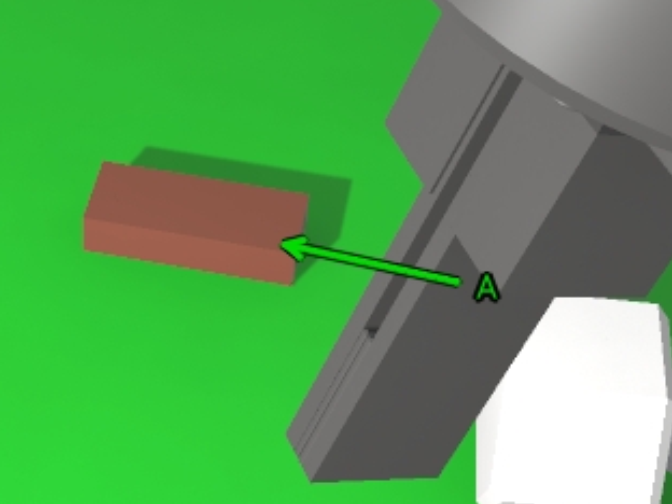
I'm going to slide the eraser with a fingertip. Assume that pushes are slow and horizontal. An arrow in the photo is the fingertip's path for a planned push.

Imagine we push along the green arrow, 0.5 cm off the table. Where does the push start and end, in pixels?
From (457, 282) to (285, 244)

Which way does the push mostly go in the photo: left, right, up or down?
left

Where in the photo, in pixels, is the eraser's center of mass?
(195, 222)

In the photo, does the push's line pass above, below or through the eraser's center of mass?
Through it

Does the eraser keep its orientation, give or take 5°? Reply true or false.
true
